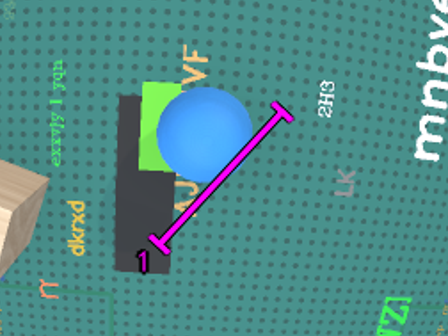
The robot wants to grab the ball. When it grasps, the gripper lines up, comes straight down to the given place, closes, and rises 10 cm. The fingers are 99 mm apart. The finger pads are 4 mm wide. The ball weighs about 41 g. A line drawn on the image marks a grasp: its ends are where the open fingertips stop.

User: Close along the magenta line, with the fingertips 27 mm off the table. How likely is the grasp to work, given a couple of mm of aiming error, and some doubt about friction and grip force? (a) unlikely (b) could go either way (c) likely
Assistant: a
